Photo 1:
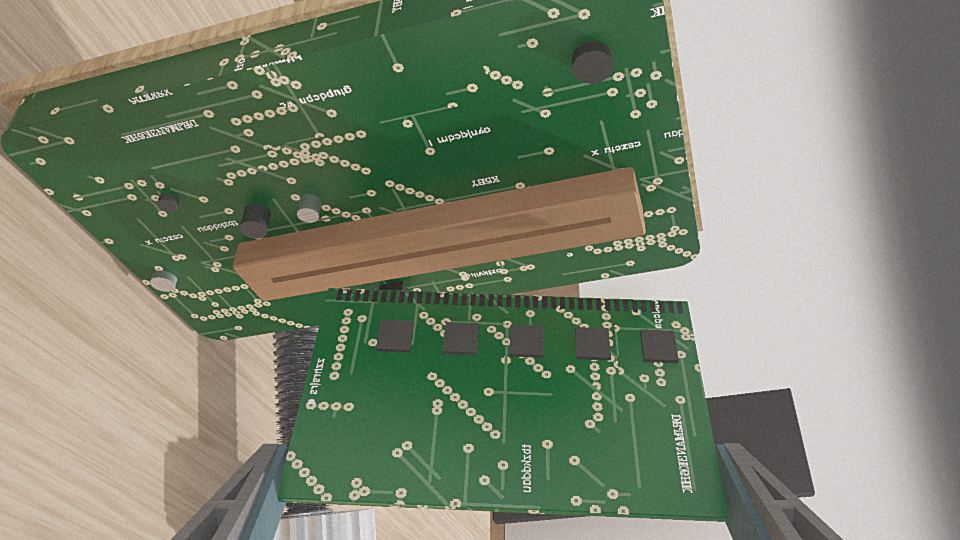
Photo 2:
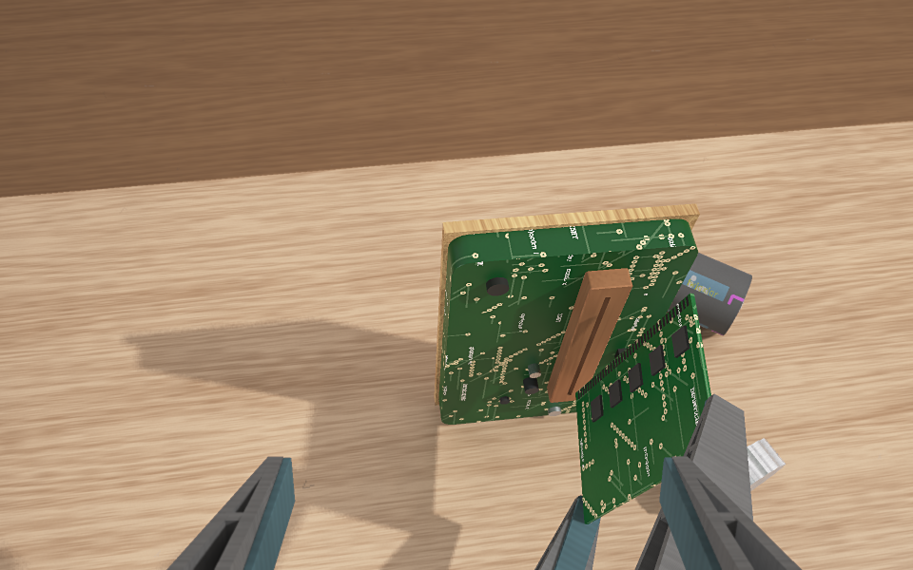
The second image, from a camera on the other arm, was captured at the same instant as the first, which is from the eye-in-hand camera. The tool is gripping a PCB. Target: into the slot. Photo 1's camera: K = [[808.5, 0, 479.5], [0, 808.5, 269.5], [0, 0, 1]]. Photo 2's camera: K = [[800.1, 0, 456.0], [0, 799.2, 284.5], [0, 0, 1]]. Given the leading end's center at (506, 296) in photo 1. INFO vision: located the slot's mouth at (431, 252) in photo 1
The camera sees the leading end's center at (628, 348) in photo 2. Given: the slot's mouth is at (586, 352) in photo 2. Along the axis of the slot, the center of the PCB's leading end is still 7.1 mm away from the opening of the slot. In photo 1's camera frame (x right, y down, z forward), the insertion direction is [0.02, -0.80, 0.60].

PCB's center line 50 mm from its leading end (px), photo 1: (500, 495)
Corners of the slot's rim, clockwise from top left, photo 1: (274, 277), (602, 218), (604, 224), (278, 282)
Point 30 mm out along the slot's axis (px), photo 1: (422, 368)
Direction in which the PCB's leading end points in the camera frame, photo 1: [0.05, -0.70, 0.71]
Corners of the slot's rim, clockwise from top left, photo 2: (604, 299), (609, 299), (571, 393), (567, 394)
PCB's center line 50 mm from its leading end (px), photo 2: (643, 482)
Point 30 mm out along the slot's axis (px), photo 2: (603, 425)
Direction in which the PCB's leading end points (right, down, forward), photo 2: [0.02, -0.84, 0.54]
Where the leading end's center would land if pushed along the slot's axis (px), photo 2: (623, 331)
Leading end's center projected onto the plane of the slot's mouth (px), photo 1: (507, 271)

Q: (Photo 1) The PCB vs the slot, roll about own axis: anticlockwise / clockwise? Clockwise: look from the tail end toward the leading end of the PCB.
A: Clockwise

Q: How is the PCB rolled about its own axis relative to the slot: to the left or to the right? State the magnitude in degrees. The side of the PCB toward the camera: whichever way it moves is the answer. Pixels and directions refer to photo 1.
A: Right, 17.4 degrees

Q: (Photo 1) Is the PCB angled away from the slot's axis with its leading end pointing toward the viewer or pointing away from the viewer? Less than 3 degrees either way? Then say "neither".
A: Away

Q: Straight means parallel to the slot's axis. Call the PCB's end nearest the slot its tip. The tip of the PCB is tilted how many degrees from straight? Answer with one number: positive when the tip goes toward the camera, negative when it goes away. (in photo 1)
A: -8.0°

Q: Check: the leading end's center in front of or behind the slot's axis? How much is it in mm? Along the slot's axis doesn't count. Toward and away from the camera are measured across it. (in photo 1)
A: Behind, 6.1 mm

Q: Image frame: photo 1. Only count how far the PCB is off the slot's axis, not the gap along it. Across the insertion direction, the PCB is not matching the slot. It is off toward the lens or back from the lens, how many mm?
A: Back from the lens, 6.1 mm.

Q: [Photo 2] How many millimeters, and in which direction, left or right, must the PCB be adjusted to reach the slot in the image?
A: 15.3 mm, left

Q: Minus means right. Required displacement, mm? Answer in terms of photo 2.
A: 15.3 mm

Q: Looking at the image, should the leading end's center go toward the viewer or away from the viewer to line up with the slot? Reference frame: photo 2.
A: Away

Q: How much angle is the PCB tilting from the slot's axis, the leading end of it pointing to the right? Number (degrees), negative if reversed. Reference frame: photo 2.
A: 7.4
